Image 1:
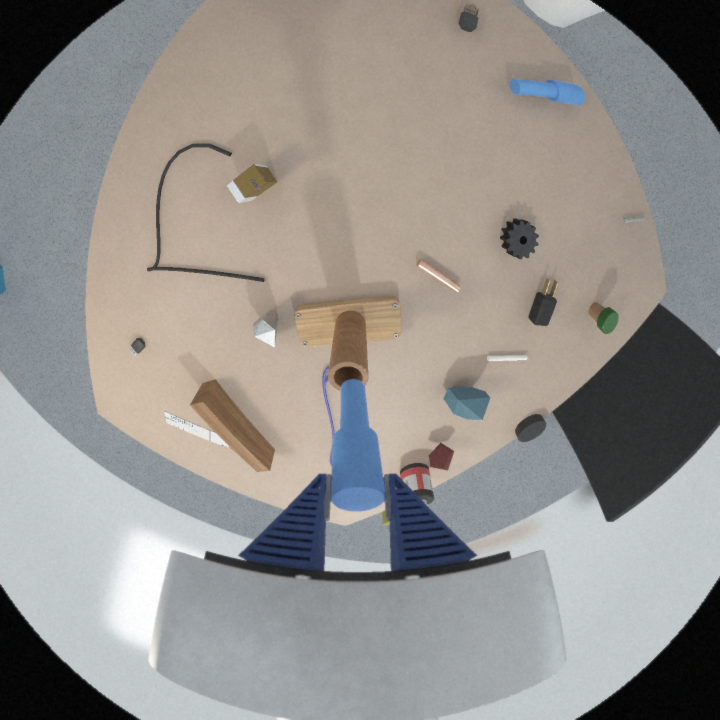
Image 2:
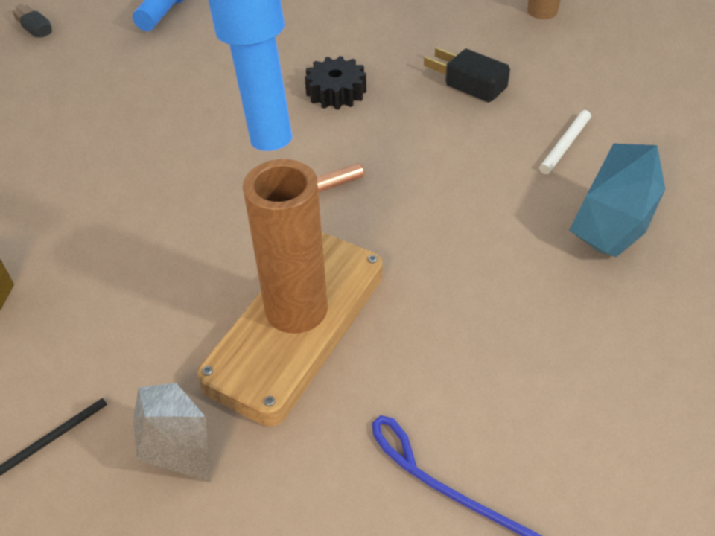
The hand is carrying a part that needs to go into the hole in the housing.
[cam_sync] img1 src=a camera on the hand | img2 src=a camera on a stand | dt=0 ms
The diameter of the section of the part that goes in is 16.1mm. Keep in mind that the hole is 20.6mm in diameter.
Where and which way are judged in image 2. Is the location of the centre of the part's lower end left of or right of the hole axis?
left
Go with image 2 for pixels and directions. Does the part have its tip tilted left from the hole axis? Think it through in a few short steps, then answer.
Tip at (271, 138)
50 mm back along its center line: (247, 14)
If it were straight, that would be at (255, 20)
The difference has a component of 7.4 px left
At about 2.99 px/mm, that's 7.4 / 2.99 = 2.5 mm
Its back end leans asin(2.5 / 50) = 3° that way, so its tip points right
=> no
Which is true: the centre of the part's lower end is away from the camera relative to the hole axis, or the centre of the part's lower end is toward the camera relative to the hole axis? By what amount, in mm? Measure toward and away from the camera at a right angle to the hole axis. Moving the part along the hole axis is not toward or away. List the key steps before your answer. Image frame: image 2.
Image 2: tip at (271, 138), hole at (280, 182)
Image 1: tip at (352, 389), hole at (348, 378)
Let g be the gap along the axis, d the offset away from image 2's camera, and s the offset to the right in image 2
s ≈ -1.1 mm
In image 2 it looks 17.0 mm out along the axis: 0.74 g + 0.67 d = 17.0
In image 1 it looks 7.2 mm out along the axis: 0.66 g - 0.55 d + 0.51 s = 7.2
Solving: g = 17.1 mm, d = 6.4 mm
=> 6.4 mm away
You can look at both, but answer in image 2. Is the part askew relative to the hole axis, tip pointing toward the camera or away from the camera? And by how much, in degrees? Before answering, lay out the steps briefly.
Tip at (271, 138)
50 mm back along its center line: (247, 14)
If it were straight, that would be at (255, 20)
The difference has a component of 8.4 px away from the camera
At about 1.58 px/mm, that's 8.4 / 1.58 = 5.3 mm
Its back end leans asin(5.3 / 50) = 6° that way, so its tip points toward the camera
=> 6° toward
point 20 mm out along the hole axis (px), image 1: (347, 397)
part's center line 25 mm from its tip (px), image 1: (354, 415)
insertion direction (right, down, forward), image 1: [0.00, -0.59, 0.81]
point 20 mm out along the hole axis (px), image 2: (275, 143)
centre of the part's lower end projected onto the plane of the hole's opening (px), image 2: (275, 172)
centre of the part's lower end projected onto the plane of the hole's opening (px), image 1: (353, 372)
